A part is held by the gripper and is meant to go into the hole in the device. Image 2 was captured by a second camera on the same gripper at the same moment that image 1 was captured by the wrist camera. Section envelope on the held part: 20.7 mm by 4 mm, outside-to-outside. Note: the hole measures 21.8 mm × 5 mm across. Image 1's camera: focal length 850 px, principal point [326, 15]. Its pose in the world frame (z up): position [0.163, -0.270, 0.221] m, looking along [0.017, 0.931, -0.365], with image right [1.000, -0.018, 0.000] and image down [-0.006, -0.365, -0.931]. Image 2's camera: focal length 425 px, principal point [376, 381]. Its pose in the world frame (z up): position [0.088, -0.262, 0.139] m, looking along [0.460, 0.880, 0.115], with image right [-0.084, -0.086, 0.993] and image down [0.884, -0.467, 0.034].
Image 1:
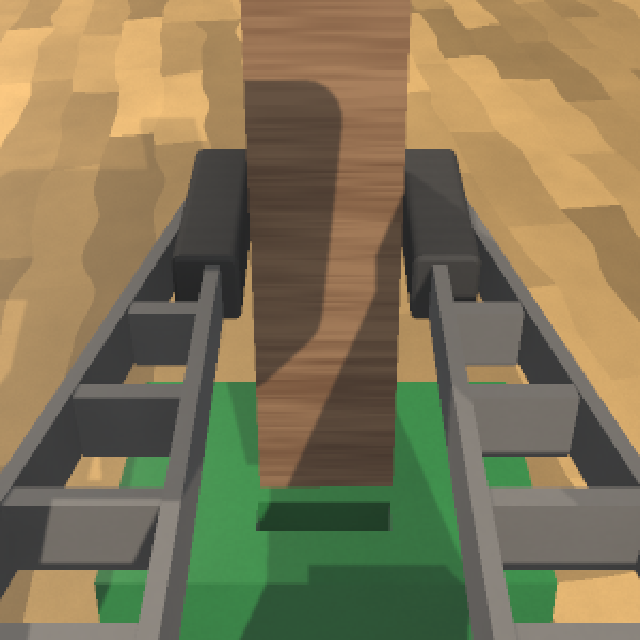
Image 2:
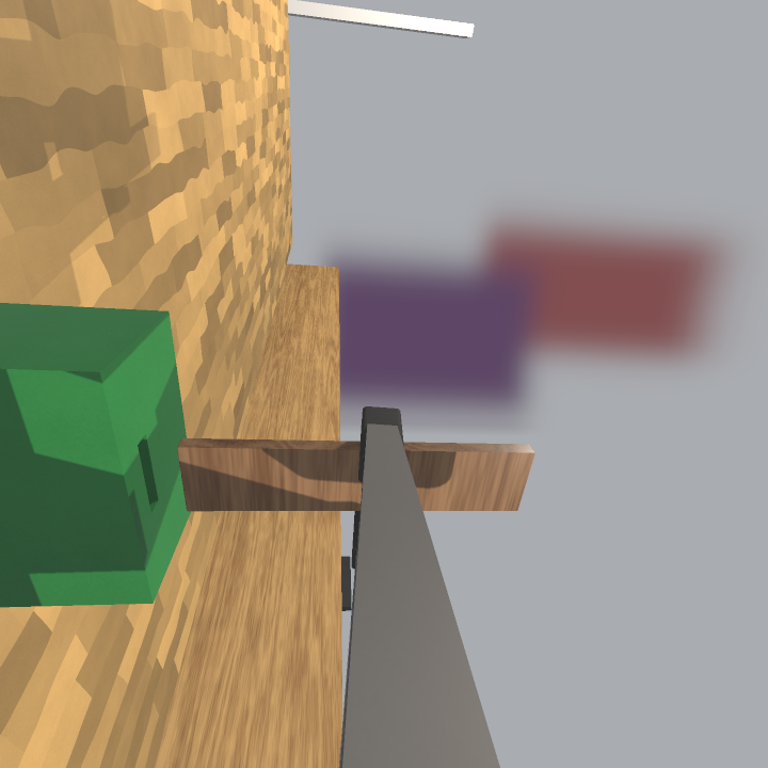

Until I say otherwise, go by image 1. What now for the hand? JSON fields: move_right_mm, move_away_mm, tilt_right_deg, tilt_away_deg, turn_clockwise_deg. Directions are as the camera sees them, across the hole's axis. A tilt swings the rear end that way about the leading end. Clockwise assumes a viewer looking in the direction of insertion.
{"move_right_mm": -0.4, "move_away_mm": -0.1, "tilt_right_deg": 0, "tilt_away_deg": 0, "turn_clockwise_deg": 0}
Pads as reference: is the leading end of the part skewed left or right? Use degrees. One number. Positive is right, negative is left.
0
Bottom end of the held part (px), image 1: [326, 476]
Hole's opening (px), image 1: [324, 516]
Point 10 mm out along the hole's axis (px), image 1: [324, 471]
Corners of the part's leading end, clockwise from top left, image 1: [262, 465], [390, 465], [392, 487], [260, 487]
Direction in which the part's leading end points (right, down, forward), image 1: [0.00, 0.93, 0.37]
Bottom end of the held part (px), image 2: [184, 475]
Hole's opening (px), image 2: [148, 474]
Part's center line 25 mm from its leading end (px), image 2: [281, 476]
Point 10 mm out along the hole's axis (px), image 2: [189, 474]
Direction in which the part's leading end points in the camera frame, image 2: [-0.99, -0.03, -0.11]
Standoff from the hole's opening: 8.7 mm
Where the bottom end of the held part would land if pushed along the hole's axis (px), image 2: [149, 475]
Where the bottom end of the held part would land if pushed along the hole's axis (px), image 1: [326, 515]
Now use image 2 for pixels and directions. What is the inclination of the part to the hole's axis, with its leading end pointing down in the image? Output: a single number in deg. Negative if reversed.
0
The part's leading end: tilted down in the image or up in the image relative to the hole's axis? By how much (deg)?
0°
